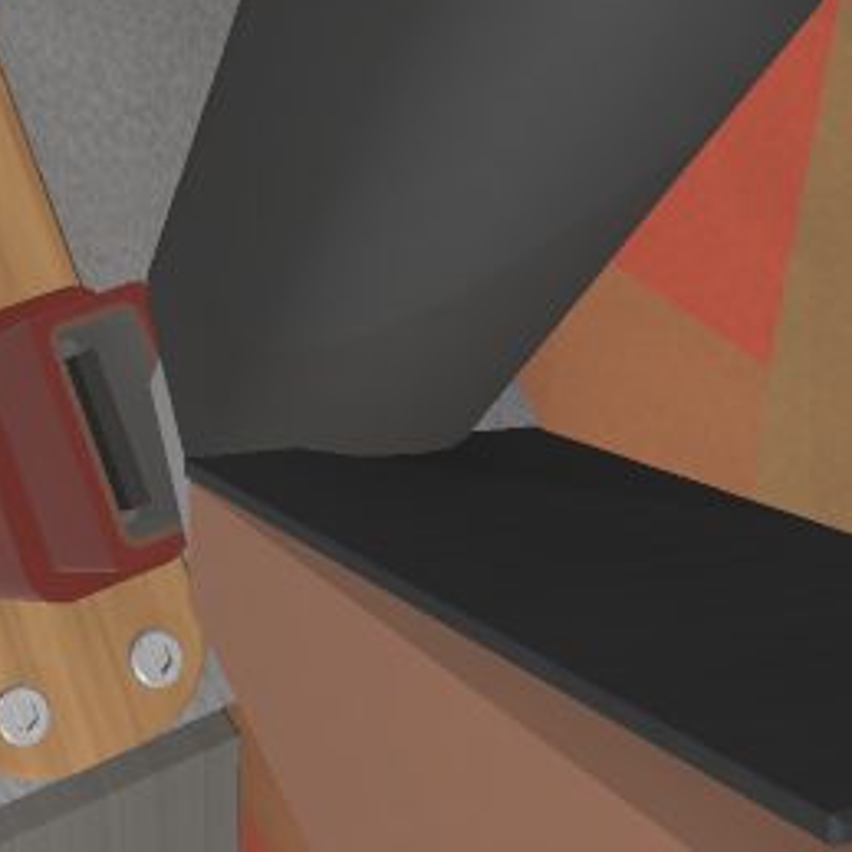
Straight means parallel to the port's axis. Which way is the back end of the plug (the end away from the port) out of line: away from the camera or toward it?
Toward it
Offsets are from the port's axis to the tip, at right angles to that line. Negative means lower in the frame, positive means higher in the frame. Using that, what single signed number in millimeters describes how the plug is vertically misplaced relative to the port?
-4.2 mm
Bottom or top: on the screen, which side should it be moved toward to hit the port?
top
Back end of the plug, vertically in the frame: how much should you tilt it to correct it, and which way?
20.4°, down
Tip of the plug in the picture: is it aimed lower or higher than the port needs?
lower
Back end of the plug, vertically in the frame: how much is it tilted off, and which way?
20.4°, up
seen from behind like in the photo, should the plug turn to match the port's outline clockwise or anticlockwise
anticlockwise
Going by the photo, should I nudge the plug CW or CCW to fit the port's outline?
Nudge it 14.8° CCW.
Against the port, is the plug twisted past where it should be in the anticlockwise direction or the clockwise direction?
clockwise
